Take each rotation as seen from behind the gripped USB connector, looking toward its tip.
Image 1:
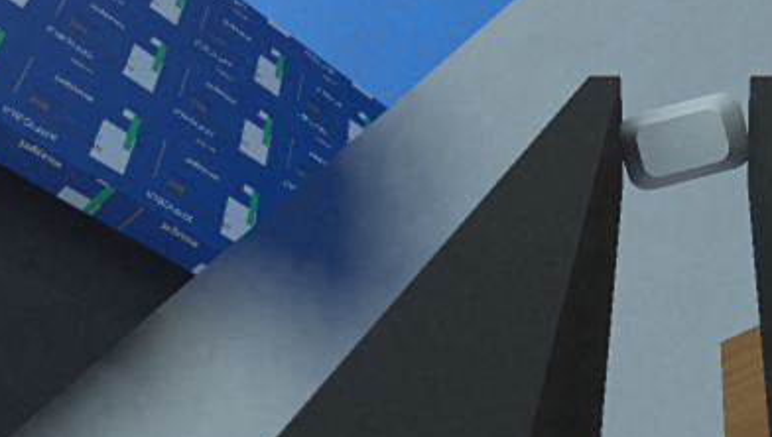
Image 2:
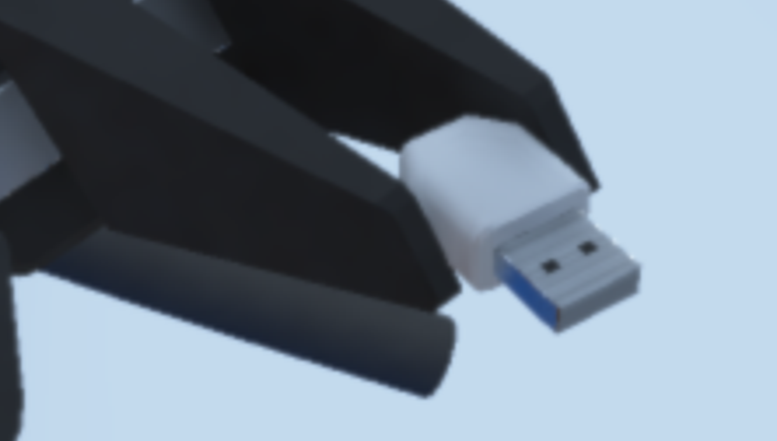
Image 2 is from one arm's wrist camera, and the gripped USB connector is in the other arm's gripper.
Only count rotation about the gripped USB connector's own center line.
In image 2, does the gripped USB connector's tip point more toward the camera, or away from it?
Toward
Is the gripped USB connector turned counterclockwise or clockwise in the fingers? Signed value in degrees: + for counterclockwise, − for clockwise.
+15
